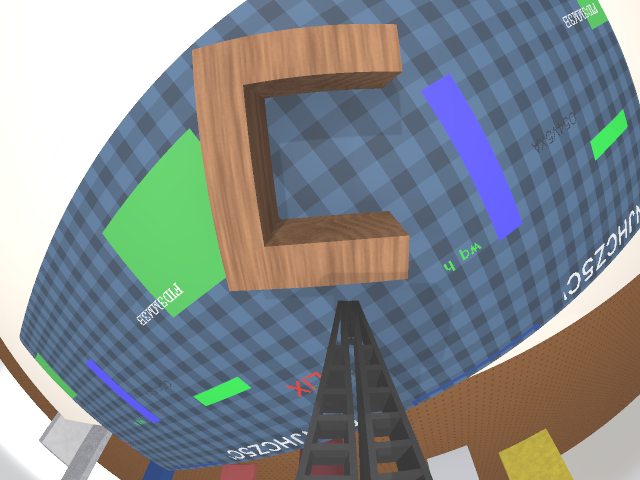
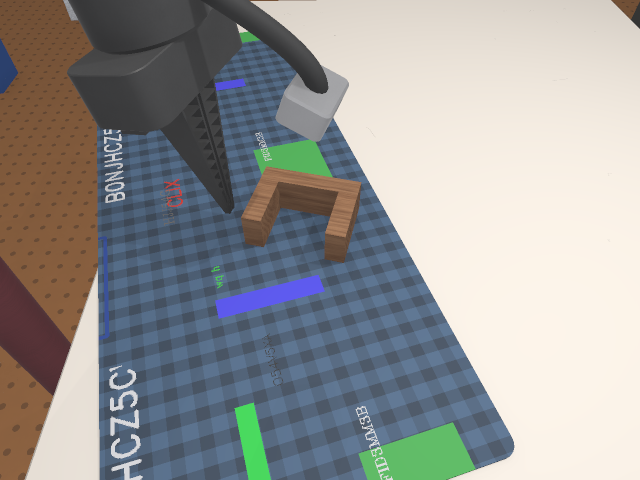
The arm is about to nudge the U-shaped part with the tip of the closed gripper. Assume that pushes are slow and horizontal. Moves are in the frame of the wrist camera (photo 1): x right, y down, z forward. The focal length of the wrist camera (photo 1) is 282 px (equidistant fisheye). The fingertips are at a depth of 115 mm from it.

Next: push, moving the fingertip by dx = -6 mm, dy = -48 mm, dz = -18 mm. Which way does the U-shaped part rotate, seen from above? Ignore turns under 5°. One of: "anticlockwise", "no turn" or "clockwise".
anticlockwise

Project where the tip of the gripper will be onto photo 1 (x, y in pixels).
(335, 180)

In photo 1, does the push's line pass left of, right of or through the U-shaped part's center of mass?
Right of it

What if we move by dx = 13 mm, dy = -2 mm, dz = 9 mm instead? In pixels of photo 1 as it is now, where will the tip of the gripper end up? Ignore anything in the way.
(374, 294)

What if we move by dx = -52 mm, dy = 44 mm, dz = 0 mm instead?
(233, 391)

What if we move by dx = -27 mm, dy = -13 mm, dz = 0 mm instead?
(282, 273)
